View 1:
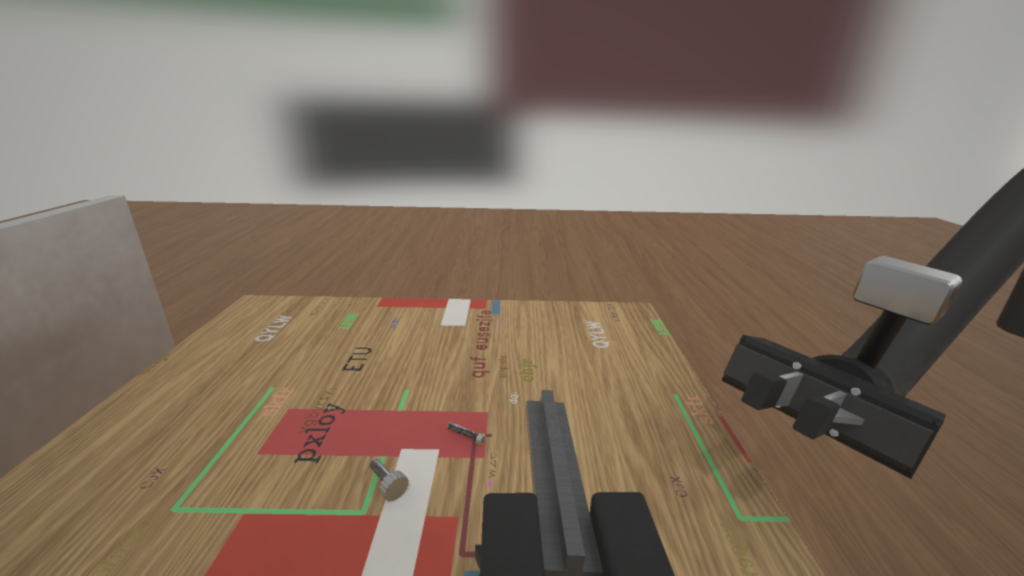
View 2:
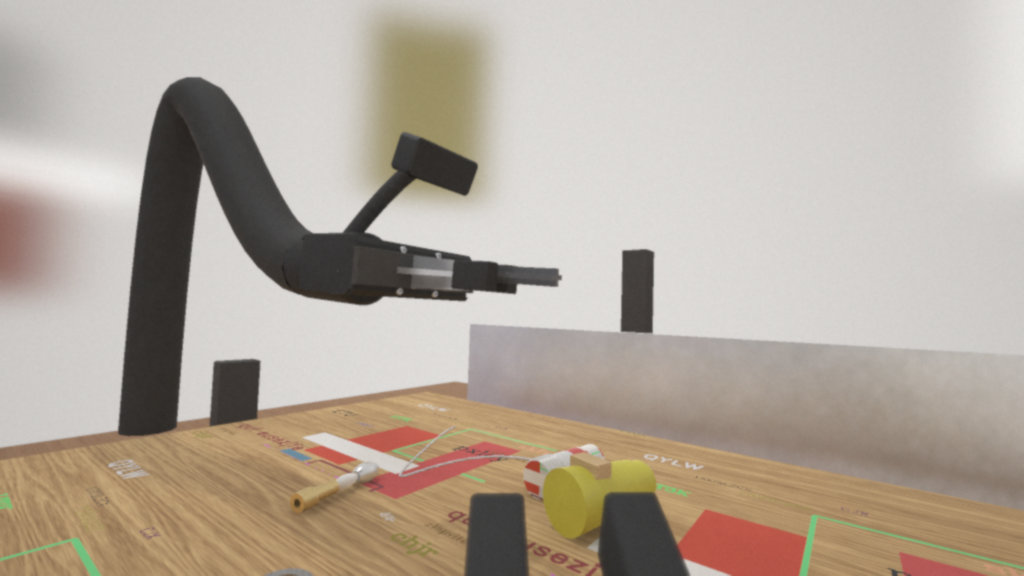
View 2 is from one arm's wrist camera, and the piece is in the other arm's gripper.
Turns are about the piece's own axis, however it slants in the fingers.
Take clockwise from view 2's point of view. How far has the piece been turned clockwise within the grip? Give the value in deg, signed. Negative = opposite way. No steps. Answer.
-4
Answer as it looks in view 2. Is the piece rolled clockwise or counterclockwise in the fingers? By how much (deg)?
Counterclockwise, 4 degrees
